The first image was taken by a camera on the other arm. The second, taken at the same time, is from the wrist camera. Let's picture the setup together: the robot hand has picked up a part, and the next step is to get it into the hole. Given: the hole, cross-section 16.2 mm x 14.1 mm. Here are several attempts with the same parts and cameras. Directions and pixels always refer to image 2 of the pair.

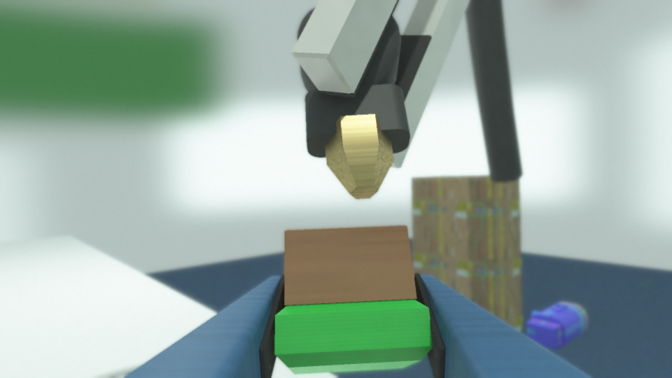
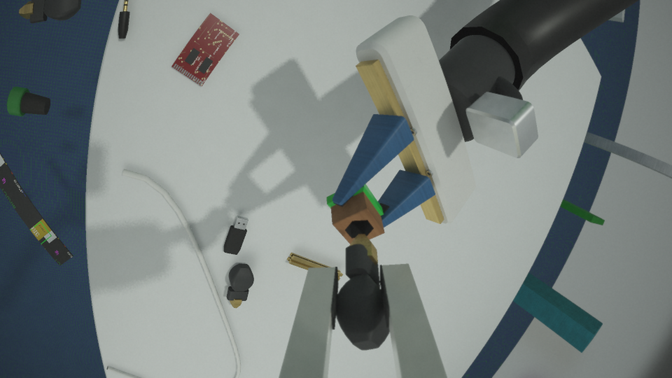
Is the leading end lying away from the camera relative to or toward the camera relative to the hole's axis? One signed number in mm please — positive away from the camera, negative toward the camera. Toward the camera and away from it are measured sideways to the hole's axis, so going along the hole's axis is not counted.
-5.2

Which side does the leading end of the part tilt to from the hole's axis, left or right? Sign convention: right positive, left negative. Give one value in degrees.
5

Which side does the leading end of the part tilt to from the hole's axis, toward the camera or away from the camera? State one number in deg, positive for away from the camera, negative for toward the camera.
-2

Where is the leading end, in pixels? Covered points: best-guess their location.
[361, 237]

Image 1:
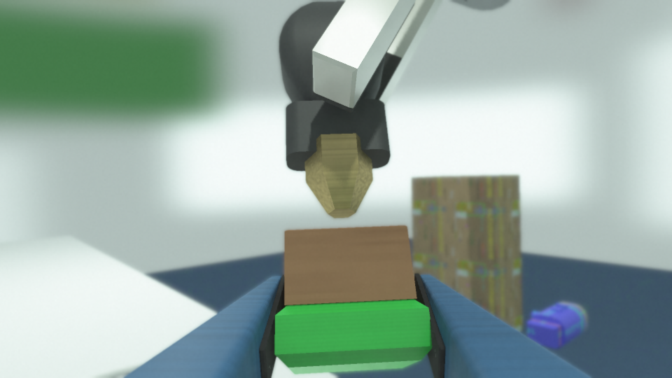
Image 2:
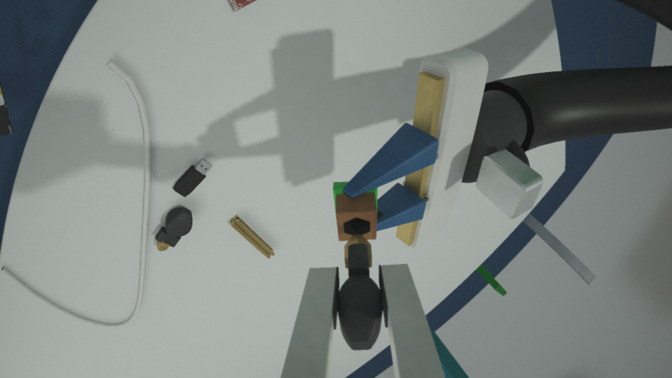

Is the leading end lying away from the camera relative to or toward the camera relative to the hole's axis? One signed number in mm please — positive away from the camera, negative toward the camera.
0.0

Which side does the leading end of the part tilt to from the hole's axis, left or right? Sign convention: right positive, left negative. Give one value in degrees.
0

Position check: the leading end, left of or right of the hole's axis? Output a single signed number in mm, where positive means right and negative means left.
0.0

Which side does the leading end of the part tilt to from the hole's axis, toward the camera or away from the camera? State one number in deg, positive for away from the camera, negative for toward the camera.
0

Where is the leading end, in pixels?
[357, 237]
